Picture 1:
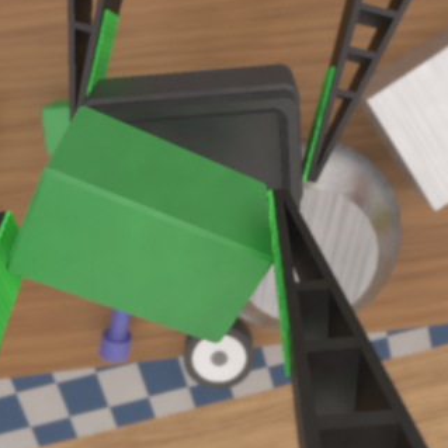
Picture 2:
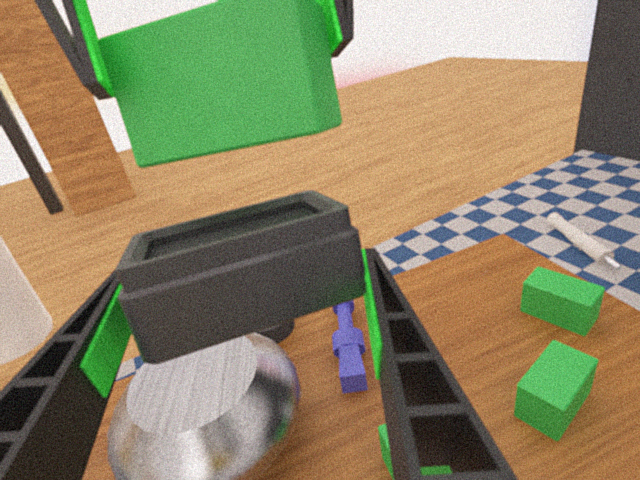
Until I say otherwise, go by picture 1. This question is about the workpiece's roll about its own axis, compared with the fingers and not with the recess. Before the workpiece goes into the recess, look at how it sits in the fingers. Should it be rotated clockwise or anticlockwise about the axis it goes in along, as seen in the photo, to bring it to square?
It should be rotated anticlockwise.

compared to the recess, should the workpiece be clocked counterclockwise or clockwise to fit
counterclockwise

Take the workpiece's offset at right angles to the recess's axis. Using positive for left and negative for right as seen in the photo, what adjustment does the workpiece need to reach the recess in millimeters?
-8.6 mm

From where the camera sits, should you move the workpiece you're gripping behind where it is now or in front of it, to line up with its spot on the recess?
Behind

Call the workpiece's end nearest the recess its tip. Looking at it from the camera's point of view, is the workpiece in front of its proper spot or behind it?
front
